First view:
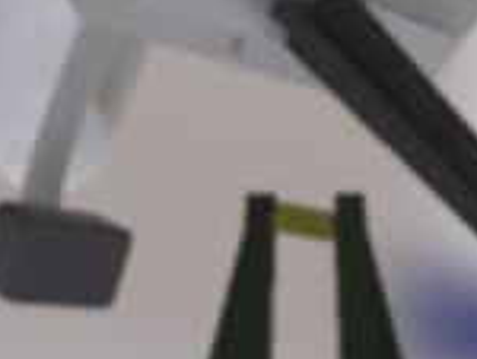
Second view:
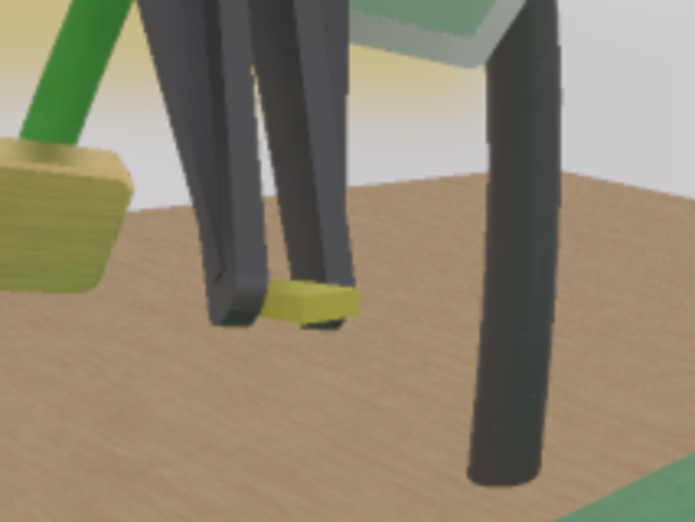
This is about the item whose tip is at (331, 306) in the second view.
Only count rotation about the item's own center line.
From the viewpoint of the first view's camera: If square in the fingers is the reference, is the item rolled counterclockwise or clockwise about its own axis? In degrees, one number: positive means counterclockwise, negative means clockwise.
-11
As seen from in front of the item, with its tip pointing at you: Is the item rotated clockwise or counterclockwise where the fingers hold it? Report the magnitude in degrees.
counterclockwise, 11°
